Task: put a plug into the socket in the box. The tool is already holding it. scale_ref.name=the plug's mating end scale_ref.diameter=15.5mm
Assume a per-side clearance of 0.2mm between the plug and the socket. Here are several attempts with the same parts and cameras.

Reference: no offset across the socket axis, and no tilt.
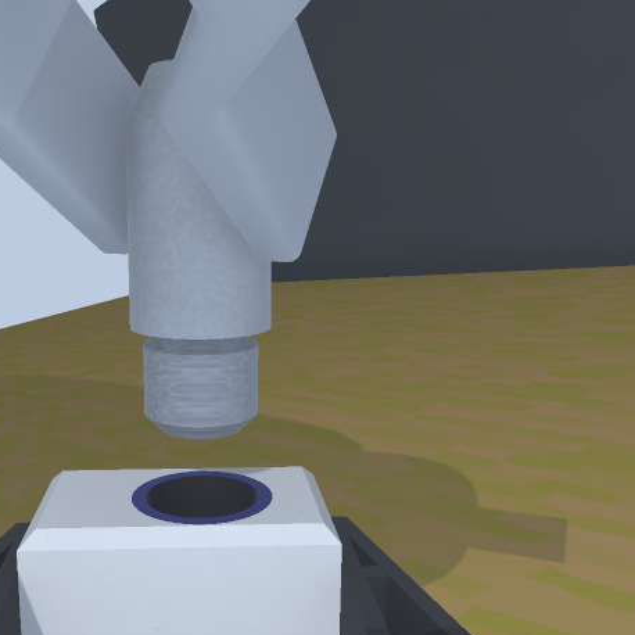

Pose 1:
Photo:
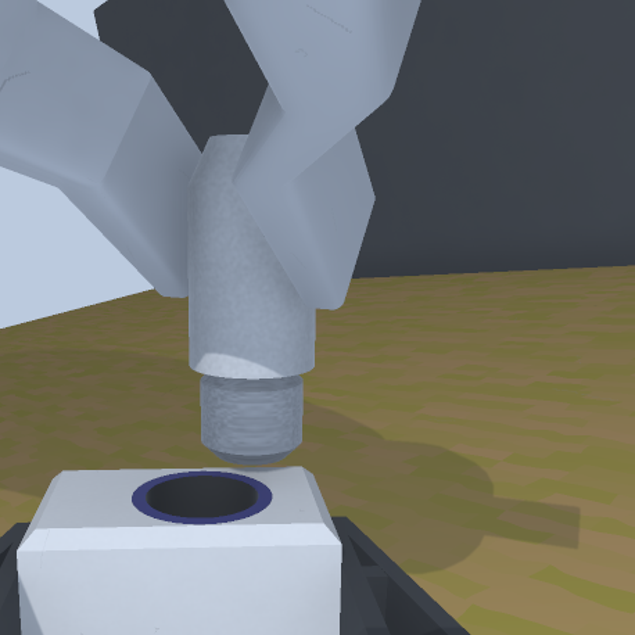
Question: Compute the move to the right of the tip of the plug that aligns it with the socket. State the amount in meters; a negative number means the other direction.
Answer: -0.007
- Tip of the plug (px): [251, 453]
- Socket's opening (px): [202, 495]

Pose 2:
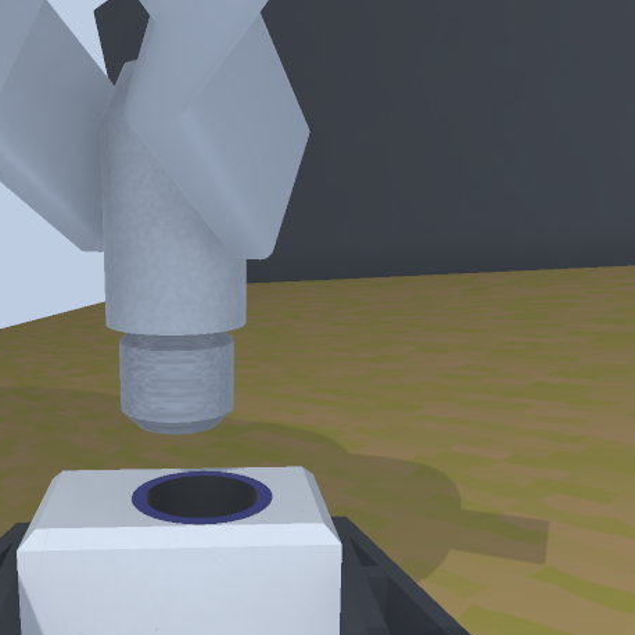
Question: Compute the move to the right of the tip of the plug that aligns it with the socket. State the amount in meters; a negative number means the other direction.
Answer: 0.003
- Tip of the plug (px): [177, 422]
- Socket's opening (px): [202, 495]

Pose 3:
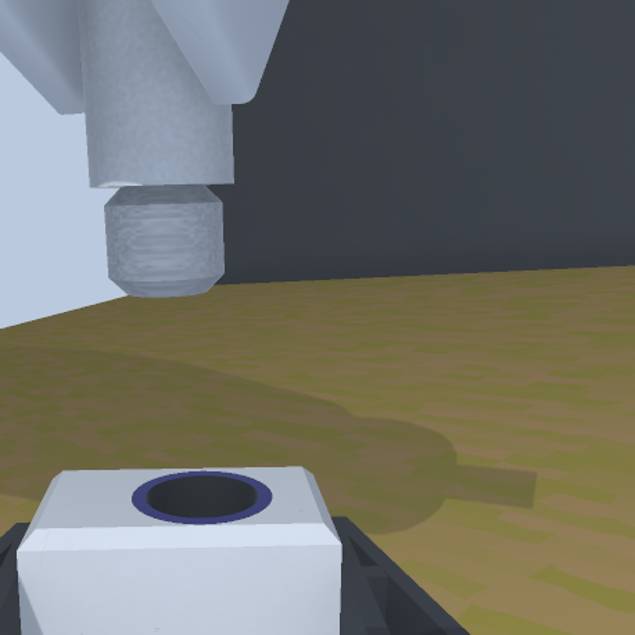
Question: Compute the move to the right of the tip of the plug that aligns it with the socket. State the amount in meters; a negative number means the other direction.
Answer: 0.004
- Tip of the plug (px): [167, 292]
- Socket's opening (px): [202, 495]
